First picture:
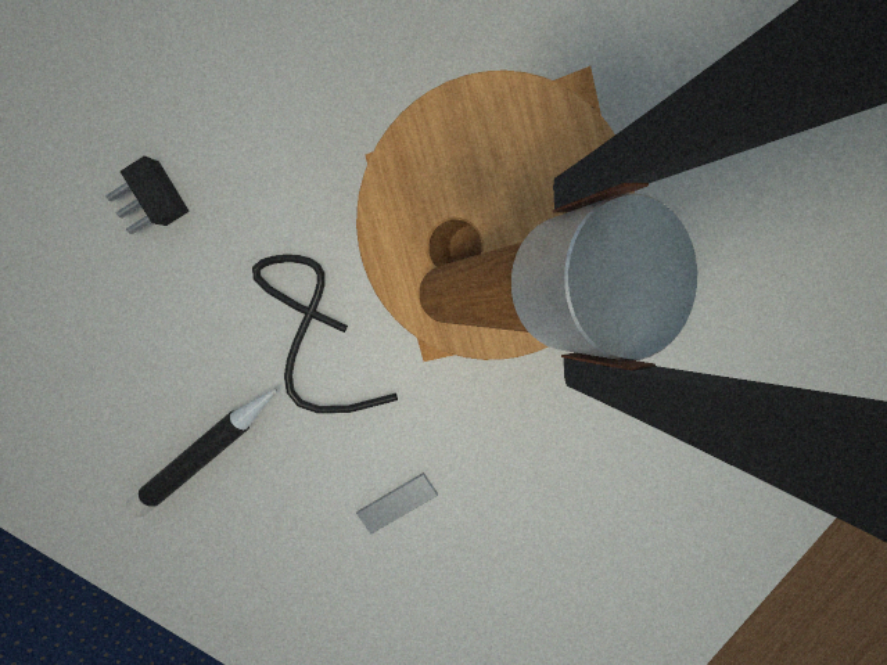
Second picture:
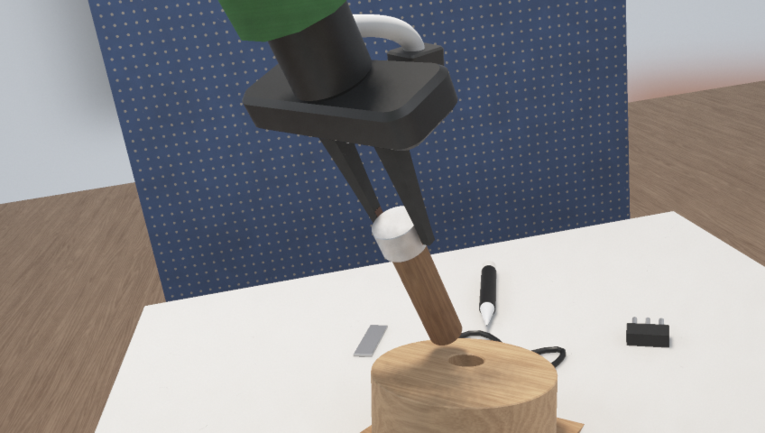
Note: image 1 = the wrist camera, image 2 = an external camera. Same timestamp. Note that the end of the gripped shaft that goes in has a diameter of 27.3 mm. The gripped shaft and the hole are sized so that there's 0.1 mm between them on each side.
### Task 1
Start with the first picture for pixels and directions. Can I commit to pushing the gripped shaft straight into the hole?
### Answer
No. Tilt the gripped shaft's tail end 33 degrees to the left and 7 degrees toward the bottom of the picture, pivoting on its leading end. Move the gripped shaft 0.022 m toward the top of the picture. Then slide it straight in.
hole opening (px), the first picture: (454, 247)
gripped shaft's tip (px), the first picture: (446, 294)
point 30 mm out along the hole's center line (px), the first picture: (438, 246)
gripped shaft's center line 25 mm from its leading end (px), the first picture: (466, 292)
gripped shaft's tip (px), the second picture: (445, 331)
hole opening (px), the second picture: (466, 359)
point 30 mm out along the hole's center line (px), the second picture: (466, 321)
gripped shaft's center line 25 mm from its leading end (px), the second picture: (435, 310)
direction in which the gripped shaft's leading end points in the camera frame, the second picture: [0.34, 0.74, 0.57]
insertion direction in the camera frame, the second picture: [0.01, 0.99, 0.15]
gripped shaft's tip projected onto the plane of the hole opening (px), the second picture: (445, 352)
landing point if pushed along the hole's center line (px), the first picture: (454, 291)
